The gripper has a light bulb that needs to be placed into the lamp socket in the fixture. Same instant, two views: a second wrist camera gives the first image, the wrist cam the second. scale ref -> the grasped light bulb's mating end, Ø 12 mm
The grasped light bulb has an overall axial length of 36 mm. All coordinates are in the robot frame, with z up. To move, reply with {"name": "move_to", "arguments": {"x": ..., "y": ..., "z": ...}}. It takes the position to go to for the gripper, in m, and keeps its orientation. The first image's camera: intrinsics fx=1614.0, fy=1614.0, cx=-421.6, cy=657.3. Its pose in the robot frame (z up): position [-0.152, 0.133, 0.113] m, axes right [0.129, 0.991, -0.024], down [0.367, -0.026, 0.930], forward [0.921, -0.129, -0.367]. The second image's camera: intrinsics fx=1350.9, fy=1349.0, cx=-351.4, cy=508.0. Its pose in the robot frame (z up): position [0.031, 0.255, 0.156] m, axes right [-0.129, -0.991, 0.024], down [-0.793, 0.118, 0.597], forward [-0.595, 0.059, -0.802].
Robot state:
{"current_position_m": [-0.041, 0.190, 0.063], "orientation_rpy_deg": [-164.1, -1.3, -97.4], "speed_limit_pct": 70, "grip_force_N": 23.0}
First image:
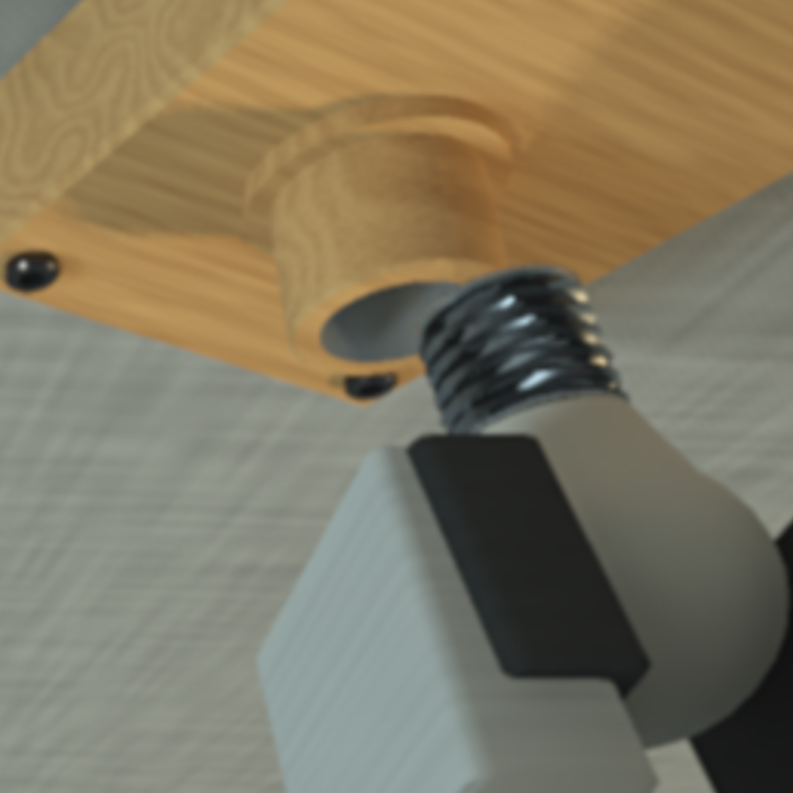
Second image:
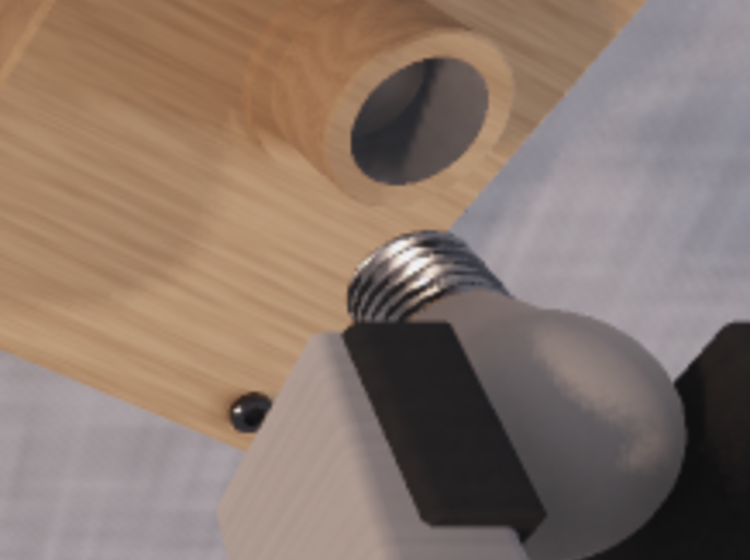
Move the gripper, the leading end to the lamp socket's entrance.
{"name": "move_to", "arguments": {"x": -0.028, "y": 0.188, "z": 0.056}}

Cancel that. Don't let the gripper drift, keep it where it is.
{"name": "move_to", "arguments": {"x": -0.041, "y": 0.190, "z": 0.063}}
